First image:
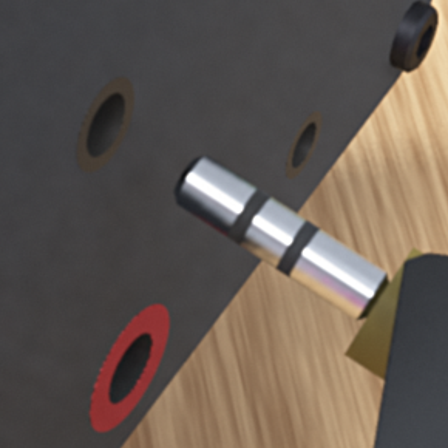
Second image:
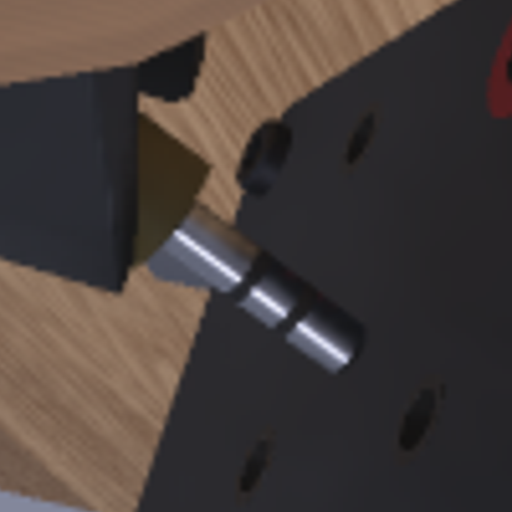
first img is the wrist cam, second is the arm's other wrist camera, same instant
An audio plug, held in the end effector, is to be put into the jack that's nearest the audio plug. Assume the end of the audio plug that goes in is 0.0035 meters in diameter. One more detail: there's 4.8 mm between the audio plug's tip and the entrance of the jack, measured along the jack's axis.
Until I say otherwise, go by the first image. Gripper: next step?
Swing the audio plug's rear end 8 deg up in the image and 11 deg closer to the camera, pivoting on its tip. Move the audio plug 0.7 mm up in the image and 2.6 mm closer to the camera. Then push it straight in.

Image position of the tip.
(184, 175)

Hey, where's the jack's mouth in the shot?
(105, 125)

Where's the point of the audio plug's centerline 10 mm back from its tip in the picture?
(323, 265)

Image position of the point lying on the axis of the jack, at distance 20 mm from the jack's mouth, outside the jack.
(402, 265)

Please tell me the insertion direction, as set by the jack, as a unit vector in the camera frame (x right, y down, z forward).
[-0.87, -0.44, 0.21]

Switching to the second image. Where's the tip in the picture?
(354, 353)

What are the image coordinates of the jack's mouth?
(418, 419)

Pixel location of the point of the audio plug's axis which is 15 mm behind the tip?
(158, 206)

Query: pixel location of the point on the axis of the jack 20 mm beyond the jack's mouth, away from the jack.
(123, 292)

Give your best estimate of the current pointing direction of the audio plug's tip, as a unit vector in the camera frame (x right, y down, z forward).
[0.78, 0.58, 0.22]

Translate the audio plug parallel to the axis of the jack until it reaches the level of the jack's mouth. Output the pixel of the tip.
(422, 383)

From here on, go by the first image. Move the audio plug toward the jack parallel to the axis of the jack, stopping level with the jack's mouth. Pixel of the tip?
(117, 143)

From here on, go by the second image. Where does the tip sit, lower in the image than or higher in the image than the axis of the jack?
Higher

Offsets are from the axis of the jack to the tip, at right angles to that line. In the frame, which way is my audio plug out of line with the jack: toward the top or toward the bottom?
top
